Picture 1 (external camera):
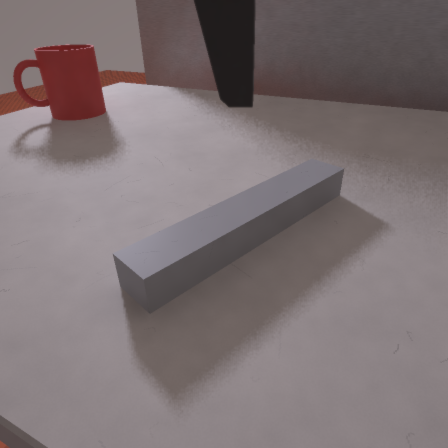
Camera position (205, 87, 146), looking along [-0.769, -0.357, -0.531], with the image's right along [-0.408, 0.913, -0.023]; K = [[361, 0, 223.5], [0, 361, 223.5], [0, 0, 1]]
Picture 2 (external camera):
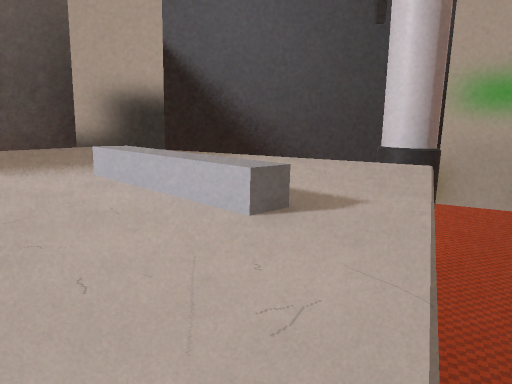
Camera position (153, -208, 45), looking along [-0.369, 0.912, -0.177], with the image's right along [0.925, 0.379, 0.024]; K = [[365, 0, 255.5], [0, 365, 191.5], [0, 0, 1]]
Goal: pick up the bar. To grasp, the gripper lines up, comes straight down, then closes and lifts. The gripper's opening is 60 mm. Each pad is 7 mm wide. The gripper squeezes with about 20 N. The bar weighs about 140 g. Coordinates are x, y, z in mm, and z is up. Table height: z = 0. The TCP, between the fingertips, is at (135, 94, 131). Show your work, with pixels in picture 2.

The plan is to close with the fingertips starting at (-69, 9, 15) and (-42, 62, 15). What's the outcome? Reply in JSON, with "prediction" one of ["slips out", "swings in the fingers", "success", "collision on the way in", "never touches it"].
Open fingertips: (97, 161) and (167, 158)
Their height above the table: 15 mm
Way in: clear.
The fingers overlap it by 9 mm from their tips.
Width at the pads: 31 mm
Once gripped, the pads press on it head-on.
Weight: about 140 g
Center of mass: (170, 170), 59 mm horizontally from the middle of where it's gripped
The pads can hold that.
Answer: {"prediction": "success"}
